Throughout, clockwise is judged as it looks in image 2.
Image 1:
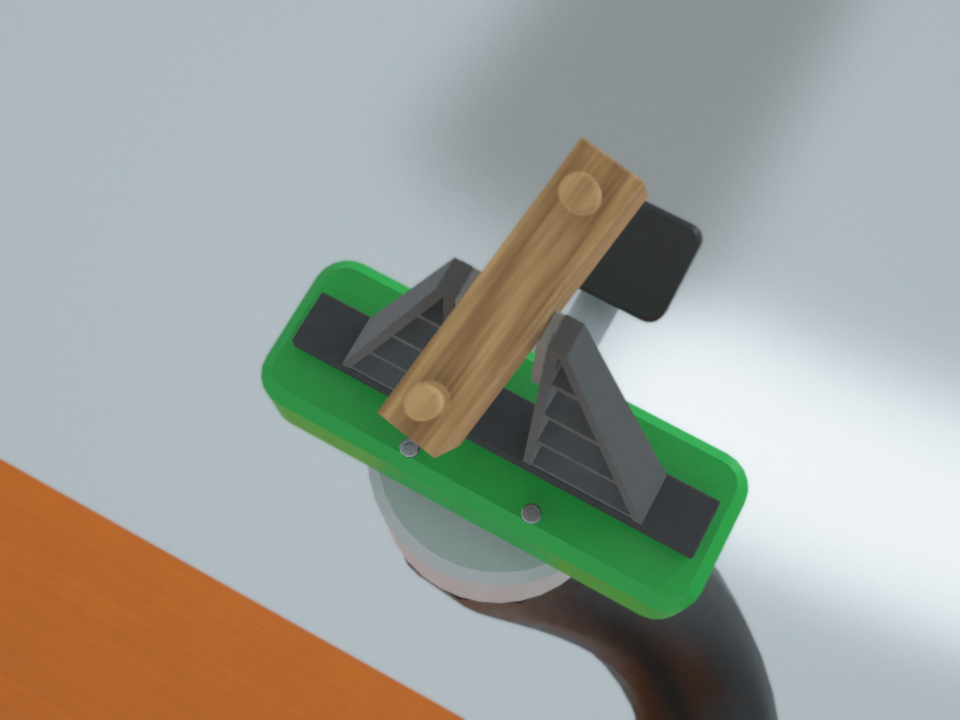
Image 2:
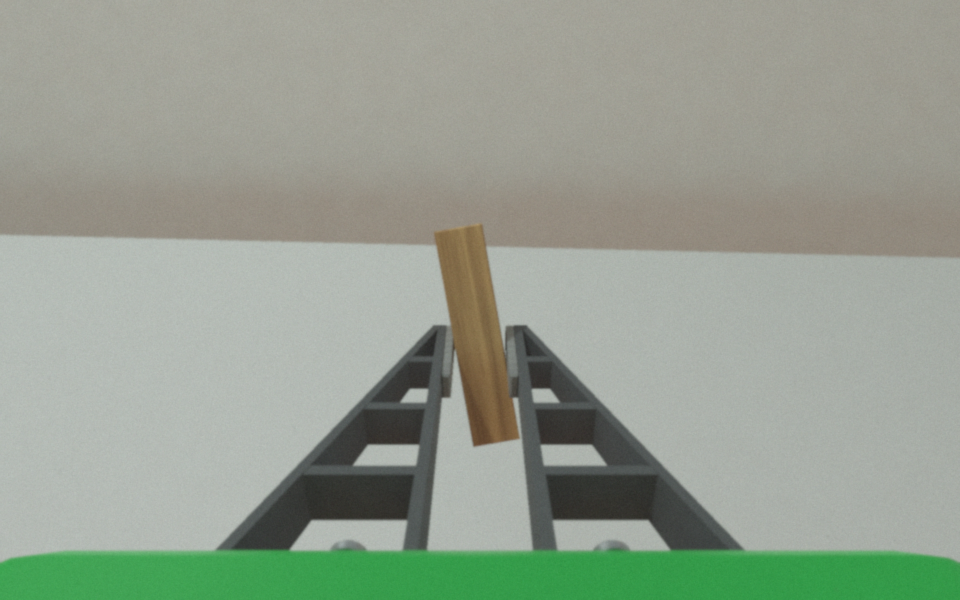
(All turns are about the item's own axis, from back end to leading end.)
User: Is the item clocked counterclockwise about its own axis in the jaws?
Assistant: Yes
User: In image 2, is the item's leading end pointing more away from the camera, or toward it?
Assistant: Away
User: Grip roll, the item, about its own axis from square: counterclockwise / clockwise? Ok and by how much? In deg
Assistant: Counterclockwise, 10°
